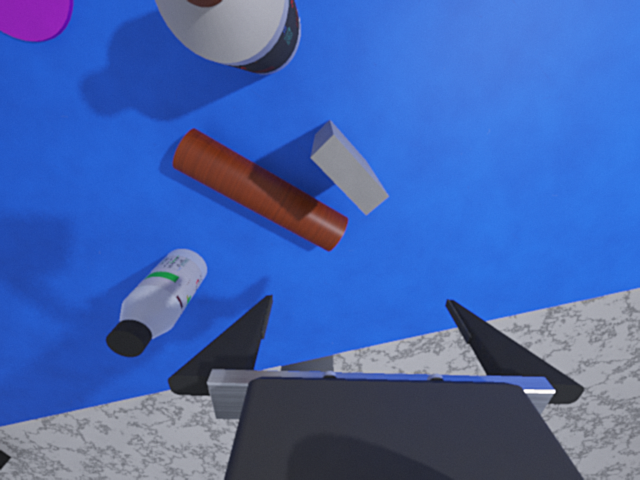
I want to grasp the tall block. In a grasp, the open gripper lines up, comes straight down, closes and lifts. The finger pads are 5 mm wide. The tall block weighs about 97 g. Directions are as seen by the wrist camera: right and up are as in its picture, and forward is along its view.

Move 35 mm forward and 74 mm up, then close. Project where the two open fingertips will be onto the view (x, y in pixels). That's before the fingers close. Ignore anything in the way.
(281, 170) and (421, 174)

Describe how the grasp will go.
It's held firmly, and lifts cleanly.
